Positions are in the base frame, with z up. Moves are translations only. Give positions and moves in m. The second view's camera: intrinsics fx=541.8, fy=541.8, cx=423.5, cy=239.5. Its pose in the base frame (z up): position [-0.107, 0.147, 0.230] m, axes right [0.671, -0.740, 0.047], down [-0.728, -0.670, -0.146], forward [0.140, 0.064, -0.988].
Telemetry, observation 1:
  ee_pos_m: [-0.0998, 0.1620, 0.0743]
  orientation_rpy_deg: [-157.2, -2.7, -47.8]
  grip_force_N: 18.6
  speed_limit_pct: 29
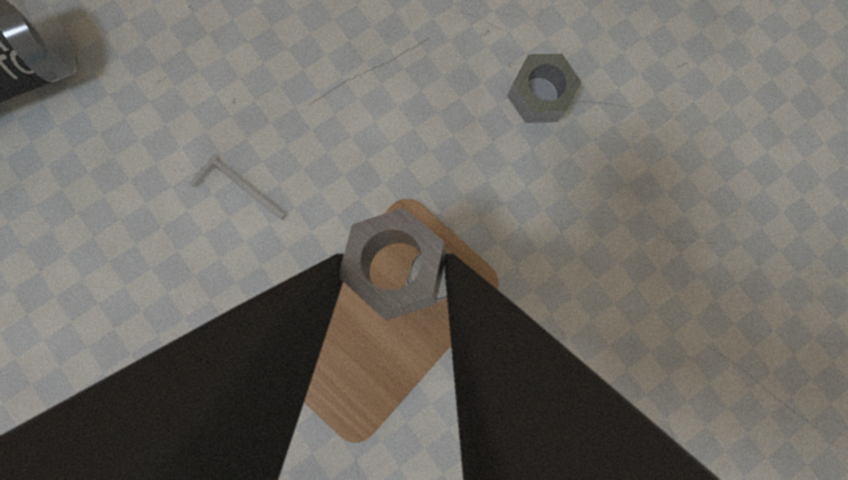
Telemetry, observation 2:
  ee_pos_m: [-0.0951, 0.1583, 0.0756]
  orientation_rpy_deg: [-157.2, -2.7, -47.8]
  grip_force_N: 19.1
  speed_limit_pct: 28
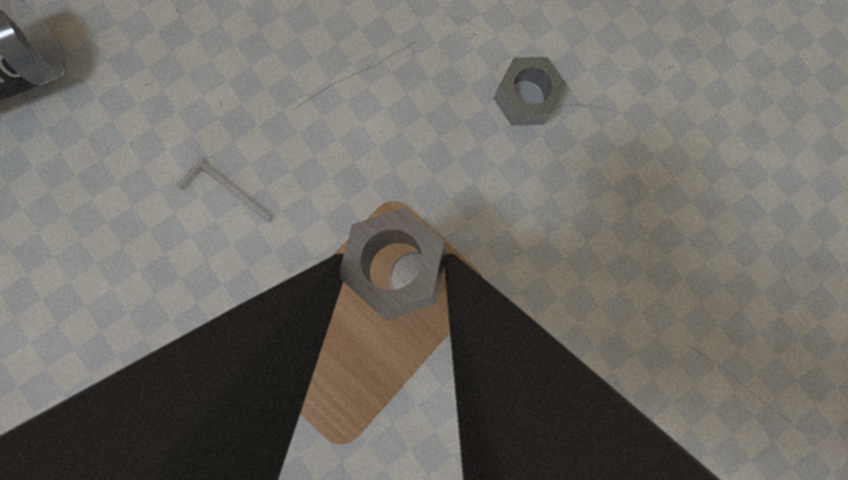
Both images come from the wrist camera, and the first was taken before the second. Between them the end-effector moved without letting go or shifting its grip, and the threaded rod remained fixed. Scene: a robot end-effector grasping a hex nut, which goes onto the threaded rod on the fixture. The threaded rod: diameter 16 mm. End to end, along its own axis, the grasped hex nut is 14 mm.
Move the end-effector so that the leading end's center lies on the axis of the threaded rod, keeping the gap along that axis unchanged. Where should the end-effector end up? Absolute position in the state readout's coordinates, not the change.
[-0.0926, 0.1535, 0.0756]

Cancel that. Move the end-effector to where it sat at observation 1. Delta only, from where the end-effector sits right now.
[-0.0047, 0.0037, -0.0013]
